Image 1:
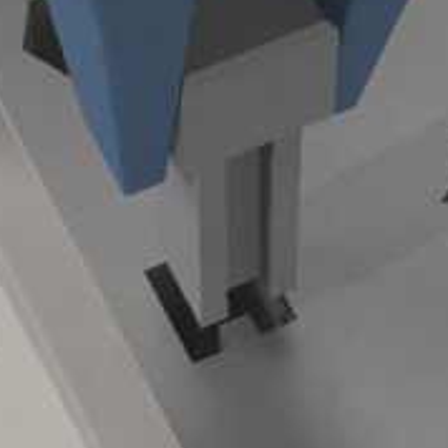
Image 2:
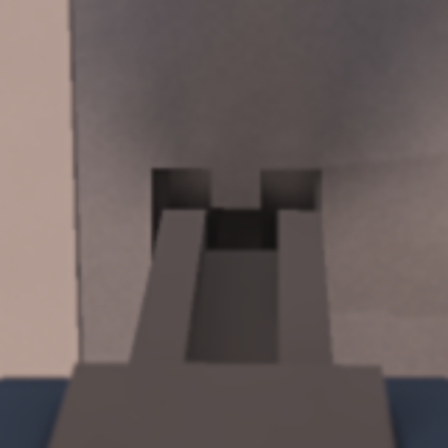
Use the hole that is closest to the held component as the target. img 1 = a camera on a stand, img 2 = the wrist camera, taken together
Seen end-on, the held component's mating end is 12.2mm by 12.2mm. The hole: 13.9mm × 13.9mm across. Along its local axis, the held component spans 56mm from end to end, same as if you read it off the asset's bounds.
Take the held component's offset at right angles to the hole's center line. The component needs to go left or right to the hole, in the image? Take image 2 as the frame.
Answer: Left
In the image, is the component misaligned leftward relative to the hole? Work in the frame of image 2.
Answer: No
